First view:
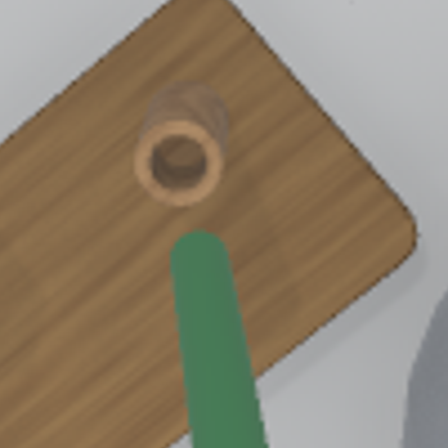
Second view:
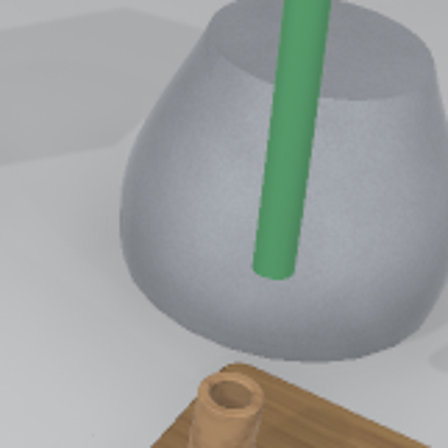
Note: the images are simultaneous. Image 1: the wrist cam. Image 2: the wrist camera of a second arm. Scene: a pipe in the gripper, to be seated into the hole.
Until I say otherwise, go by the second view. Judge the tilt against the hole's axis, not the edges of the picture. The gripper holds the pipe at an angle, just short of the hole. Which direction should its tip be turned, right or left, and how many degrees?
Left, 3 degrees
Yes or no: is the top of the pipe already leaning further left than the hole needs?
yes
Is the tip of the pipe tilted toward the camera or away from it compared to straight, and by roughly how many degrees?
Toward the camera, 5°
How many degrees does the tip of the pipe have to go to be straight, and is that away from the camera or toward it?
5°, away from the camera
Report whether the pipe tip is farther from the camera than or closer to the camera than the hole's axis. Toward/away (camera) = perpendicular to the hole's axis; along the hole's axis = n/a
farther
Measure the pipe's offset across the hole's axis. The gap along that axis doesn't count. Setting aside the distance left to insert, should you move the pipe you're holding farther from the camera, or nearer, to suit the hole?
Nearer
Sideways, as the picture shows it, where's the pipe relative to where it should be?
Too far right
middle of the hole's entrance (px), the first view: (178, 165)
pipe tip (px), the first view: (199, 259)
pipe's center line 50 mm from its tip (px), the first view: (225, 419)
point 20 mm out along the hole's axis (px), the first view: (168, 209)
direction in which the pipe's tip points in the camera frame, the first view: [-0.09, -0.33, 0.94]
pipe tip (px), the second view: (273, 268)
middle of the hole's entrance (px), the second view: (231, 392)
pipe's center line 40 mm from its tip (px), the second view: (303, 35)
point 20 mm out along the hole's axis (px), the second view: (249, 299)
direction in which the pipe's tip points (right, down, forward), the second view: [-0.04, 0.86, 0.51]
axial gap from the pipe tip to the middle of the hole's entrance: 23 mm
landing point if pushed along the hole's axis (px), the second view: (252, 374)
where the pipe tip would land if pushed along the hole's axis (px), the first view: (207, 205)
